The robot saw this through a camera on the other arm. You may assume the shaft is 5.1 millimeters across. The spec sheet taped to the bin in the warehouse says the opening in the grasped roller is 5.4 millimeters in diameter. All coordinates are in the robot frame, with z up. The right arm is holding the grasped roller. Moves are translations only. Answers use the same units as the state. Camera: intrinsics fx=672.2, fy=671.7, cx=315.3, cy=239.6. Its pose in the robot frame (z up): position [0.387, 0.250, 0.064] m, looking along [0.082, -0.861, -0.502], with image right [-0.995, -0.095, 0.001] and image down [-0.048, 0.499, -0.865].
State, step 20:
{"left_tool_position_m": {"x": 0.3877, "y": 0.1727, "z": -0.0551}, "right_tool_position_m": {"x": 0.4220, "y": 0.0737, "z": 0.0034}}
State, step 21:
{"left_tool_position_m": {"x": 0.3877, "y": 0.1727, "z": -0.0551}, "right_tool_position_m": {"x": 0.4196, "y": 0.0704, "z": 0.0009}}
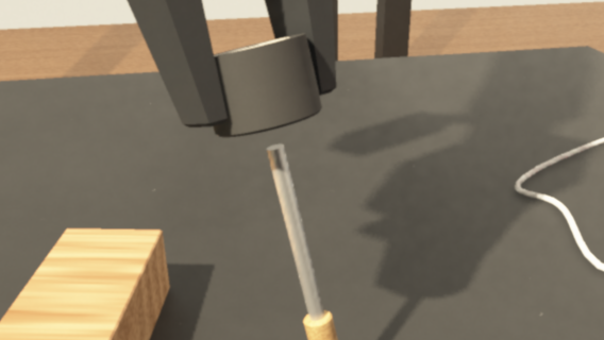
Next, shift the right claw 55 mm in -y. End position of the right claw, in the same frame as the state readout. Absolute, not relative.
{"x": 0.4196, "y": 0.0154, "z": 0.0009}
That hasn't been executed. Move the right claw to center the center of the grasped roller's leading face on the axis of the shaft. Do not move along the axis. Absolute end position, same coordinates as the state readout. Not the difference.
{"x": 0.4197, "y": 0.0703, "z": 0.0009}
